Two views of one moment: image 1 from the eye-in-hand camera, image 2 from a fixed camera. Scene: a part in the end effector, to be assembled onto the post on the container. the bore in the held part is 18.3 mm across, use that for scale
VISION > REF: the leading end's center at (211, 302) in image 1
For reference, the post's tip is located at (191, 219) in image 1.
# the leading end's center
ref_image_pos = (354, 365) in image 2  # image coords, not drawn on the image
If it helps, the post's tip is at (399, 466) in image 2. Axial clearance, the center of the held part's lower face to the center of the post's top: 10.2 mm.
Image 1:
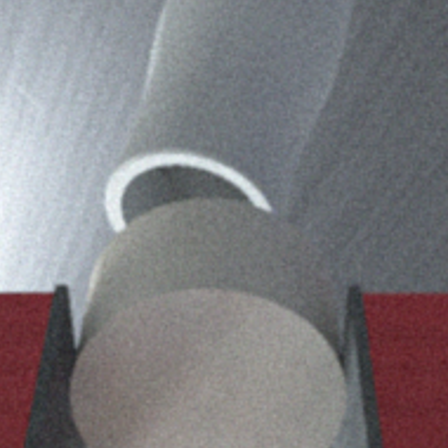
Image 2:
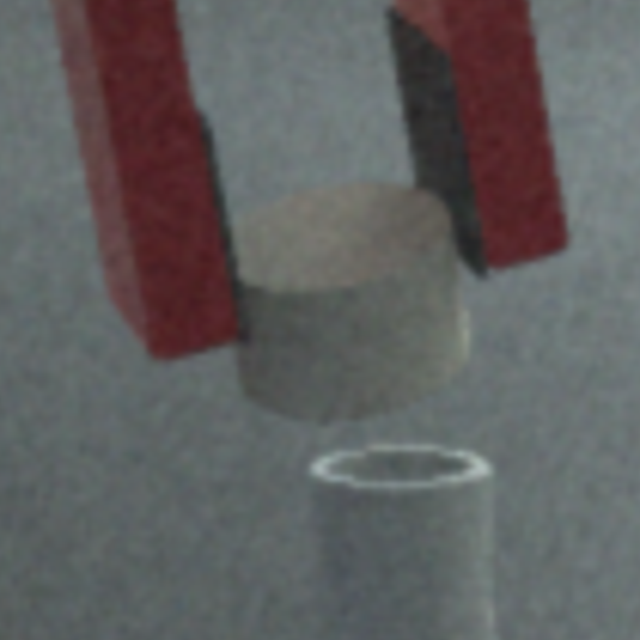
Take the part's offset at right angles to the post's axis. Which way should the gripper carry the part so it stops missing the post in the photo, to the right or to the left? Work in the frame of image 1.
It should carry it to the left.
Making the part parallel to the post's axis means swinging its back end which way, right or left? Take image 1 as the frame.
left
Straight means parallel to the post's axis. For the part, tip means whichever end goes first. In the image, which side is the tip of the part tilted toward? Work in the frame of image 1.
Left
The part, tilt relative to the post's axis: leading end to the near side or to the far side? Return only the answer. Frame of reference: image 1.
far side
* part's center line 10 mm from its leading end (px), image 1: (209, 370)
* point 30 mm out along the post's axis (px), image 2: (397, 160)
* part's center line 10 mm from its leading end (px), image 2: (340, 273)
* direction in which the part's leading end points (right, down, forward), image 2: [0.11, 0.94, 0.32]
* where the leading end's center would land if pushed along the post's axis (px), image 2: (355, 469)
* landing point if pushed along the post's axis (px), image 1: (234, 226)
